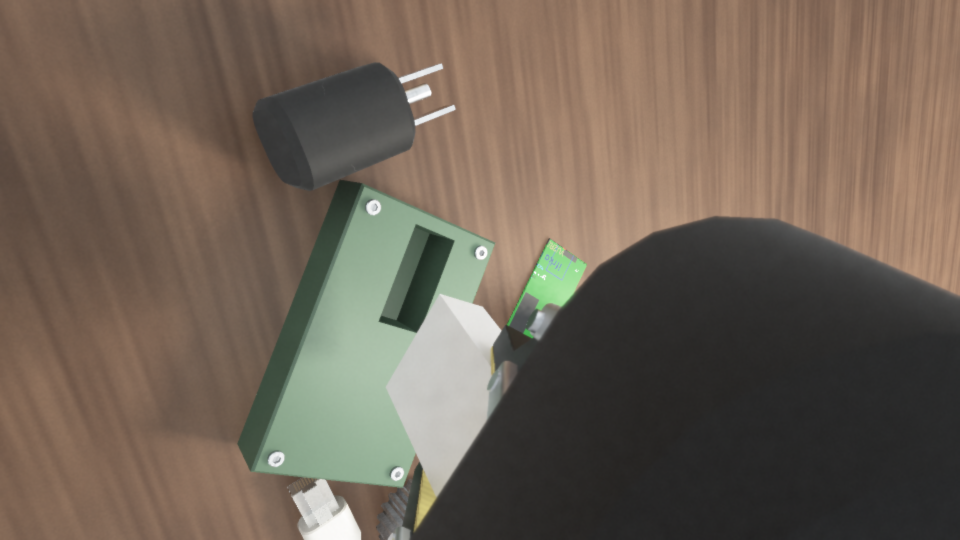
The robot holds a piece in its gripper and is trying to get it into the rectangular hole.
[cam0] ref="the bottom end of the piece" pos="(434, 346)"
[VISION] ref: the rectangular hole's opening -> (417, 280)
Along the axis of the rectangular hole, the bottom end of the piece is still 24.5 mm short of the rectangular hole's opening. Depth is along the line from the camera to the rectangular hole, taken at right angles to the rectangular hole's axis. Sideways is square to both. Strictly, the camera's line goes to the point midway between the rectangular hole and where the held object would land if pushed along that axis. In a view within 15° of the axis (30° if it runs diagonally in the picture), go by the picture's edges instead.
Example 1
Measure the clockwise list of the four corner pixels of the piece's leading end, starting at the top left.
(439, 293), (482, 306), (429, 394), (385, 387)
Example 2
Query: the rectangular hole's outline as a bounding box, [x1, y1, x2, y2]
[378, 223, 454, 333]
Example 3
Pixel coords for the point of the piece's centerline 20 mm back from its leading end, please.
(461, 391)
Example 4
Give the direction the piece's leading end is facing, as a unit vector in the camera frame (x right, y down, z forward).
[-0.42, -0.49, 0.76]
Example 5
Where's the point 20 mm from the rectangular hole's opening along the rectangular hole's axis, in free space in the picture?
(448, 293)
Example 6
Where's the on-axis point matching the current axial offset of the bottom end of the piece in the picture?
(455, 296)
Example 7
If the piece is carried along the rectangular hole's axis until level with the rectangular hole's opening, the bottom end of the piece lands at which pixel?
(398, 325)
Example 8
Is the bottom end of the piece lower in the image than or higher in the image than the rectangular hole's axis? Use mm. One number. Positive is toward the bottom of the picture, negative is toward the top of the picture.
16.0
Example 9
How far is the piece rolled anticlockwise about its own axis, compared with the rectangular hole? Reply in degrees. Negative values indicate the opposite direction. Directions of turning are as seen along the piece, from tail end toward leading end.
2
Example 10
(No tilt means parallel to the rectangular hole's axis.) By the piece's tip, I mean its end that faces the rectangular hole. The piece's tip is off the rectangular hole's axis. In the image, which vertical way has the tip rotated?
Up
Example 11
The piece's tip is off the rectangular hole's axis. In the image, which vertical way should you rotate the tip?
Down
